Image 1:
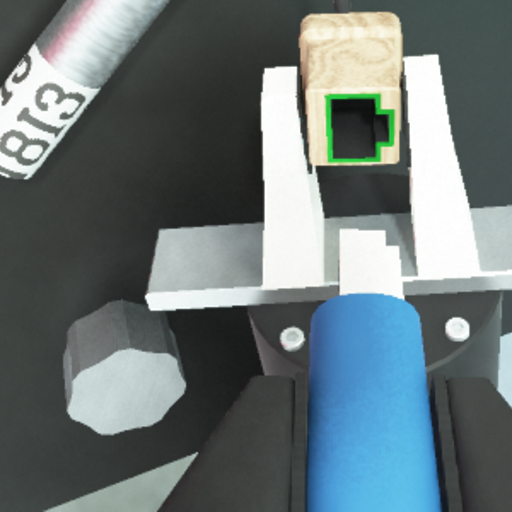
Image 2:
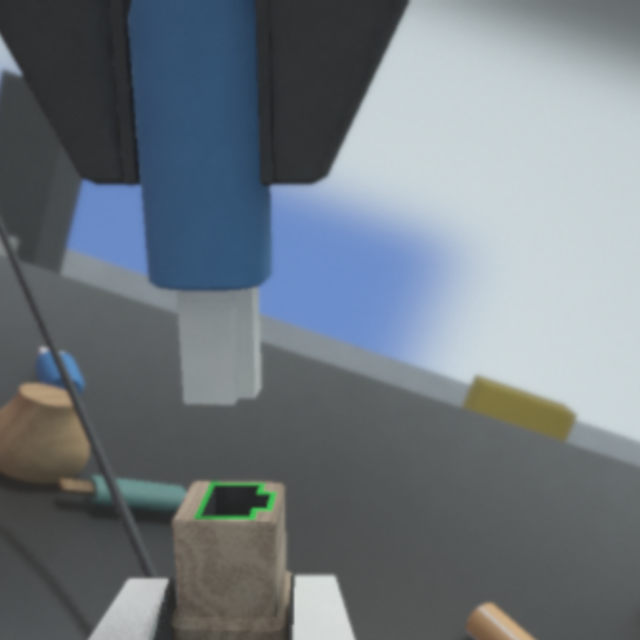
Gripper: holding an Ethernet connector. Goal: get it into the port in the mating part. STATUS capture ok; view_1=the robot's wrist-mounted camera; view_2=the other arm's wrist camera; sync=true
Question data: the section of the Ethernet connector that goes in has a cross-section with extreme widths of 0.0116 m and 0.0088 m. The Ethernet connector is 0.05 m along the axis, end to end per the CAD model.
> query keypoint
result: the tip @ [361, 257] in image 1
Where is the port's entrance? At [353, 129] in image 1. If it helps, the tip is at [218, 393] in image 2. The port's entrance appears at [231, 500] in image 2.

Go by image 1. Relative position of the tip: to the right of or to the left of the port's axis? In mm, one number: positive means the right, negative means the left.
+0.4
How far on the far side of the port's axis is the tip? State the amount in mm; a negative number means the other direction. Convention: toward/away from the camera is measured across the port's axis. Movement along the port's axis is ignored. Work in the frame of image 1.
+9.4
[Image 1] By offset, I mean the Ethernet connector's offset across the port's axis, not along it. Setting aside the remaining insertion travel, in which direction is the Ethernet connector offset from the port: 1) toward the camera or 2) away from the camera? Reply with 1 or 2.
2
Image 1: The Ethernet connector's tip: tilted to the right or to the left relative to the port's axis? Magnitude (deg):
0.0°
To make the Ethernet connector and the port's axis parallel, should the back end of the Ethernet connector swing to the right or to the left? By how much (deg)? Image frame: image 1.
0.0°
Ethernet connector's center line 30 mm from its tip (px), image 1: [368, 435]
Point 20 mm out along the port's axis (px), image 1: [356, 210]
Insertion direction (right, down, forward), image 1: [0.01, -0.55, 0.84]
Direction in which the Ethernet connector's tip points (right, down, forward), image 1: [0.01, -0.55, 0.84]
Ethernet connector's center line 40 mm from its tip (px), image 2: [202, 67]
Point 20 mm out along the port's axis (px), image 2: [225, 375]
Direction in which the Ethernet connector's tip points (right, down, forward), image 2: [0.00, 0.94, 0.35]
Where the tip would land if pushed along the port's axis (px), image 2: [224, 526]
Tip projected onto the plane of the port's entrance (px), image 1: [357, 172]
